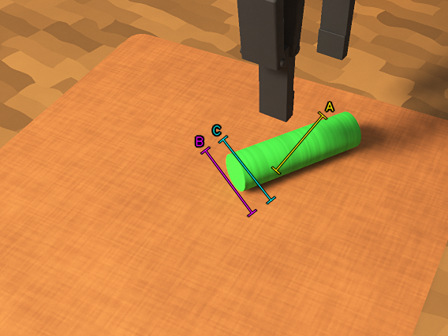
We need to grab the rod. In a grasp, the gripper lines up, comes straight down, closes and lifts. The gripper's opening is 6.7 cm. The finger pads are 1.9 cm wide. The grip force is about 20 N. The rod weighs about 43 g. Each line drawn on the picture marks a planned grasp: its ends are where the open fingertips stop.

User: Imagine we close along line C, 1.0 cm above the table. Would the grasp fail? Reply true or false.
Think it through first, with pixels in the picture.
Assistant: Open fingertips: [223, 139] and [271, 200]
Way in: clear.
The fingers overlap it by 1.6 cm from their tips.
Width at the pads: 2.5 cm
Once gripped, the pads press on it head-on.
Weight: about 43 g
Center of mass: [294, 150], 3.6 cm horizontally from the middle of where it's gripped
The pads can hold that.
Answer: false
